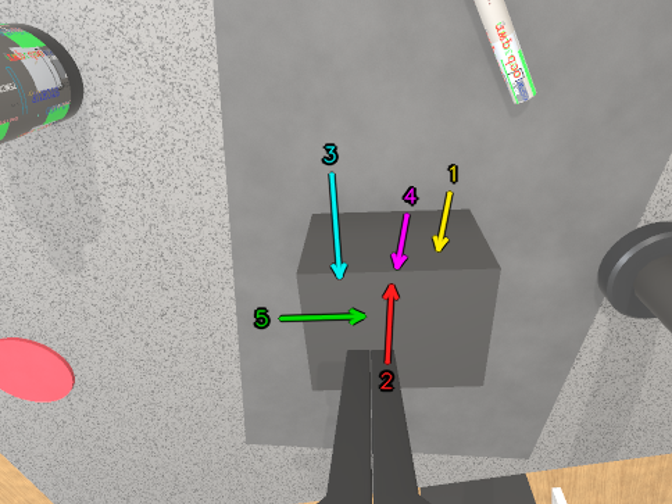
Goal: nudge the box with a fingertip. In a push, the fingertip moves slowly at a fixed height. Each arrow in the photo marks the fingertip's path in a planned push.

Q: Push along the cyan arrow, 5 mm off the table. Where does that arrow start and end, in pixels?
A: From (331, 174) to (339, 276)

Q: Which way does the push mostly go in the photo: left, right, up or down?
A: down

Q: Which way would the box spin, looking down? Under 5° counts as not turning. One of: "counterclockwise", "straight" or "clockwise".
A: counterclockwise
